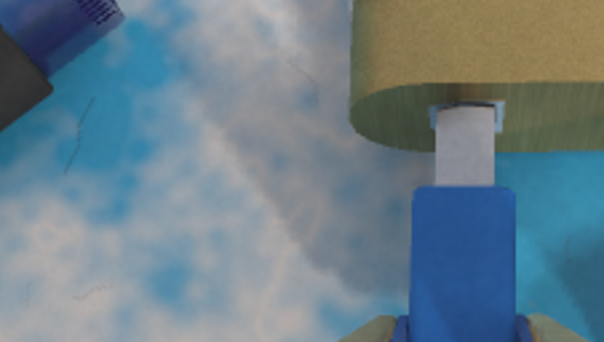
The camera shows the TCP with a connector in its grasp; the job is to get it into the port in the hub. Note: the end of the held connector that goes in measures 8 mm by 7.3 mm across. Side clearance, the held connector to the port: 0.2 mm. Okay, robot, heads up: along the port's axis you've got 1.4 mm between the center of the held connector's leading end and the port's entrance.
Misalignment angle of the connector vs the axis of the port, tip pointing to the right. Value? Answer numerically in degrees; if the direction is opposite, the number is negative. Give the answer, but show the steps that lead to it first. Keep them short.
Tip at (465, 119)
20 mm back along its center line: (463, 265)
If it were straight, that would be at (466, 267)
The difference has a component of 3.2 px to the left
At about 8.03 px/mm, that's 3.2 / 8.03 = 0.4 mm
Its back end leans asin(0.4 / 20) = 1° that way, so its tip points to the right
So: 1

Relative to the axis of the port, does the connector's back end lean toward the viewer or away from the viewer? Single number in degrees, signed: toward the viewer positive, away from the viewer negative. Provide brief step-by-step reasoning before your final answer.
Tip at (465, 119)
20 mm back along its center line: (463, 265)
If it were straight, that would be at (466, 267)
The difference has a component of 1.5 px toward the viewer
At about 2.14 px/mm, that's 1.5 / 2.14 = 0.7 mm
Its back end leans asin(0.7 / 20) = 2° that way, so its tip points away from the viewer
So: 2

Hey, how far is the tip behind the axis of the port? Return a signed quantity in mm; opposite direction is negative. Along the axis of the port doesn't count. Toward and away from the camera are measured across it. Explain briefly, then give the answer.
Tip at (465, 119), port at (466, 117)
Gap along the axis ≈ 1.4 mm
Pushed straight in, it lands at (465, 109)
Its miss has a component of 8.2 px toward the viewer
Scale that way ≈ 3.08 px/mm
Offset = 8.2 / 3.08 = 2.7 mm
So: -2.7
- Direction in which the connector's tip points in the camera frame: [0.01, -0.95, 0.32]
